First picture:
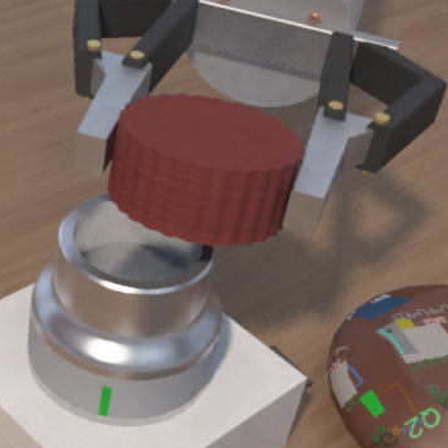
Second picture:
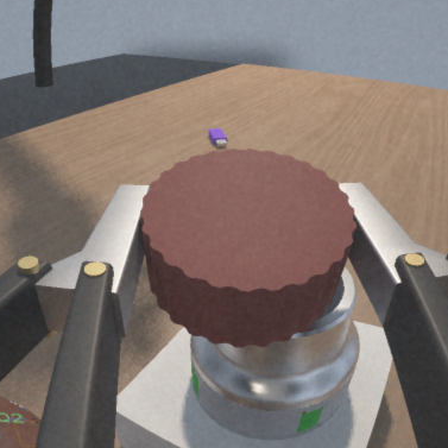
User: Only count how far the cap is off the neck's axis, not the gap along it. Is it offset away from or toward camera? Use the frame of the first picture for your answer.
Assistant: Away

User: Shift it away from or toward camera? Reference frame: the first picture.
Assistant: Toward

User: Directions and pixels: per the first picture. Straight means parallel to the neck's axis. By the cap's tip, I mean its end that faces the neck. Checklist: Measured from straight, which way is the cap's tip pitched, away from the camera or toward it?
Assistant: The tip is pitched 11° toward the camera.

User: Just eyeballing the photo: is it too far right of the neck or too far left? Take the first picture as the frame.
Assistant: It's too far right.
